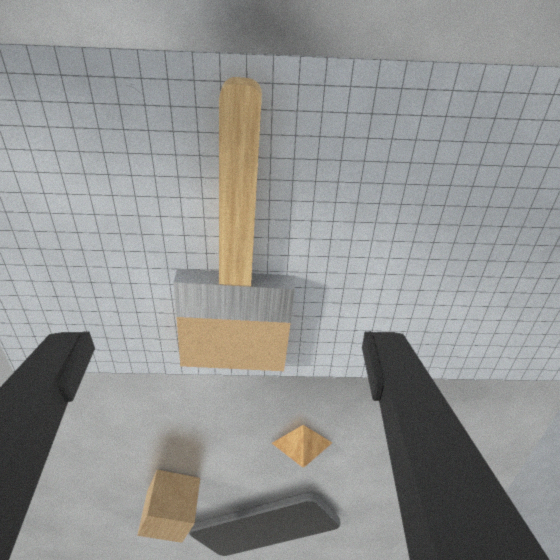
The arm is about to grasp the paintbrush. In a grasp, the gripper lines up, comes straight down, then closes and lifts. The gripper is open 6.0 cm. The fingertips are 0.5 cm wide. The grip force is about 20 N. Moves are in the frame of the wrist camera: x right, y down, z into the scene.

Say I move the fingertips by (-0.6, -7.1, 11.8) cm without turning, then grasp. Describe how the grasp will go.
It's held firmly, and lifts cleanly.
